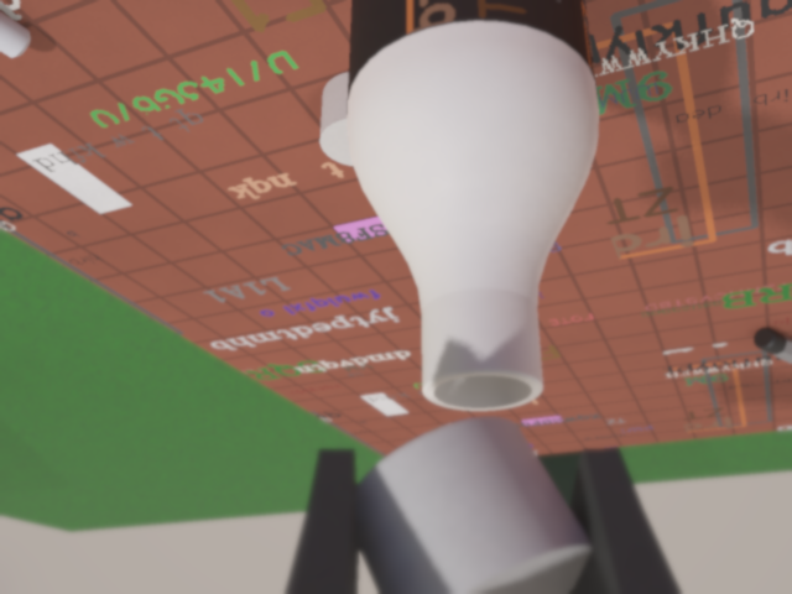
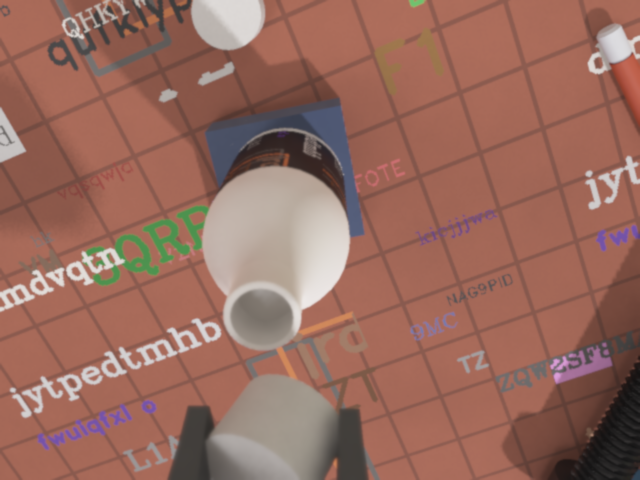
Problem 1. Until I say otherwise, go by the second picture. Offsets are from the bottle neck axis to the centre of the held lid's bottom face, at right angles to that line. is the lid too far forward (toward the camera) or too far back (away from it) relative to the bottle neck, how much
too far back, 12 mm
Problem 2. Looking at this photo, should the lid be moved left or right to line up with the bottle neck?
It should be moved left.
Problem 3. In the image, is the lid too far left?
No
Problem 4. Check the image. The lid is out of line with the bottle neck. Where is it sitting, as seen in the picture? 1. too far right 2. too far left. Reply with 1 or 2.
1
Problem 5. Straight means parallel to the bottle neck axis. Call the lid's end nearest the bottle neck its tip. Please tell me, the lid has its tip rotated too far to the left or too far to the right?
Too far to the right.
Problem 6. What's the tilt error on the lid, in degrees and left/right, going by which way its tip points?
22.8° right
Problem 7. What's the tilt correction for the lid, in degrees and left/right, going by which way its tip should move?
22.8° left
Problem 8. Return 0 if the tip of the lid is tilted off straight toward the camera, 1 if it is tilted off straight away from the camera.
0
